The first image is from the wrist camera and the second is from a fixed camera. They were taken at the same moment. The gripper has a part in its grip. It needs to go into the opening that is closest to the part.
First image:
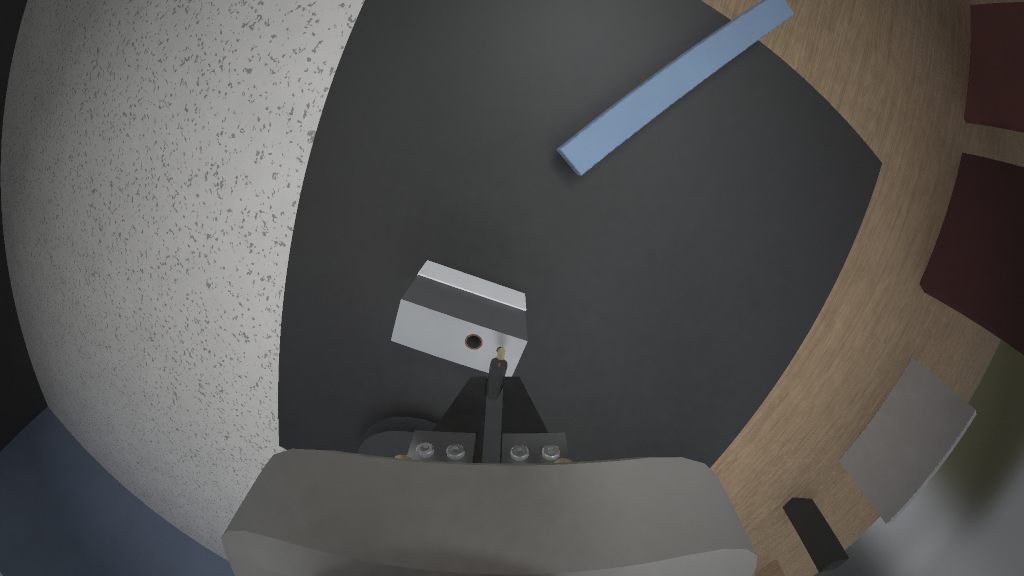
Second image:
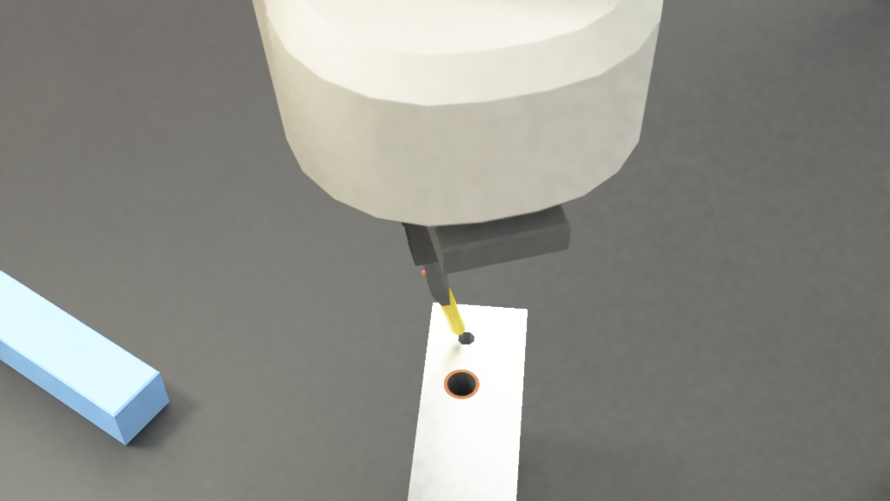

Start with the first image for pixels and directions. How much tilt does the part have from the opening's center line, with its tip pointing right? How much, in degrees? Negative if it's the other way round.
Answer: 3
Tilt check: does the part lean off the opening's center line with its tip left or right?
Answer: Right
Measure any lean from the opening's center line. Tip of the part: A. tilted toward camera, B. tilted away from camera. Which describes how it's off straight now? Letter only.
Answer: B
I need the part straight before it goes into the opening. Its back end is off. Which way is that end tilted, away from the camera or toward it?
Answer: Toward the camera.
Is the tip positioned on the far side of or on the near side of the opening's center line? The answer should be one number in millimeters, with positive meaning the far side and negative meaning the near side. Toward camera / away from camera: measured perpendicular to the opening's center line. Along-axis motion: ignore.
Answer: -1.9
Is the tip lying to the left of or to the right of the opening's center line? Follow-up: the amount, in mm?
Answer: 0.5 mm right
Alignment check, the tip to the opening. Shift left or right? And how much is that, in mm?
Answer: 0.5 mm left
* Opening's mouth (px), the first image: [500, 350]
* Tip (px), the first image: [501, 351]
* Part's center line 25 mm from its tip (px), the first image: [498, 368]
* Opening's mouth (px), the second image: [466, 338]
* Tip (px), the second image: [458, 329]
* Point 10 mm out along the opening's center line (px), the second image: [466, 313]
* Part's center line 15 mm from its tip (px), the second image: [445, 297]
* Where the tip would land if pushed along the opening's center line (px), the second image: [458, 337]
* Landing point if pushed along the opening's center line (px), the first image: [501, 347]
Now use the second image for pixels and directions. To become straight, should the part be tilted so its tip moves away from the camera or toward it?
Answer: It should be tilted so its tip moves toward the camera.
